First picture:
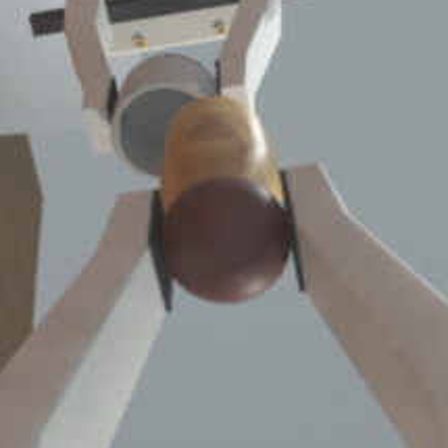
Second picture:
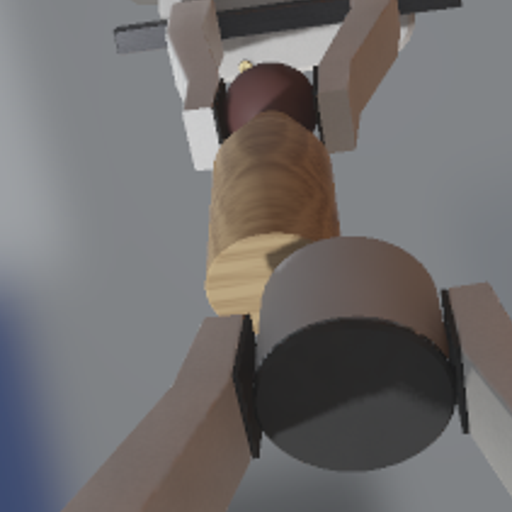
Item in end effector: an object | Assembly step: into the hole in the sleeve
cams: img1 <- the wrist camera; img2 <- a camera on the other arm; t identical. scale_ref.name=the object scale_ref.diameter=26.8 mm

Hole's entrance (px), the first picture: (166, 134)
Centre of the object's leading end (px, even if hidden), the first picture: (215, 143)
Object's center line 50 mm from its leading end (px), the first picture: (222, 210)
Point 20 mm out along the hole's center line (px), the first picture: (162, 166)
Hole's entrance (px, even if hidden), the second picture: (349, 310)
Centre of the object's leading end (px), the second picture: (276, 289)
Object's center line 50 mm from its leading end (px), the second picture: (272, 142)
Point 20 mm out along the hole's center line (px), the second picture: (347, 250)
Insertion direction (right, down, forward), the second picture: [0.05, 0.35, -0.94]
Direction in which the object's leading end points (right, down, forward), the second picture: [0.11, 0.48, -0.87]
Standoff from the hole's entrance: 10.2 mm
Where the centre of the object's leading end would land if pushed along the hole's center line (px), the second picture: (273, 322)
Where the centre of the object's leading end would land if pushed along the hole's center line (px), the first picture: (215, 128)
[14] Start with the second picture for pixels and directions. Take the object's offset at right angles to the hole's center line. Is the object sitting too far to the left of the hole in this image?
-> Yes
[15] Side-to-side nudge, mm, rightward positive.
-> 13.5 mm
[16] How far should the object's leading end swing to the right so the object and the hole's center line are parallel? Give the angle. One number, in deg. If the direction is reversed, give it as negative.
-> -4
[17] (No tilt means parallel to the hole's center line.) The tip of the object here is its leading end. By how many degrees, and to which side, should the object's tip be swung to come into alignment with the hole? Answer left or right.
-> 4 degrees, left
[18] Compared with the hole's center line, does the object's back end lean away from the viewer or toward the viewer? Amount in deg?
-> Toward, 8°
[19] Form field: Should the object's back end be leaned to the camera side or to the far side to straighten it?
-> The back end should be leaned 8° to the far side.
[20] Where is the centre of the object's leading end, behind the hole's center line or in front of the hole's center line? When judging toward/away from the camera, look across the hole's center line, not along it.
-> Behind
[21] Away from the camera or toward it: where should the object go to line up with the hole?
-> Toward it
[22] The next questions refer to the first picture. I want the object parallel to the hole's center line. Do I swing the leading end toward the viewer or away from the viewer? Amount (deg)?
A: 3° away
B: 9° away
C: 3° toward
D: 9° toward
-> D
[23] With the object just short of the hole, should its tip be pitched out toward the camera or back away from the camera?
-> Out toward the camera
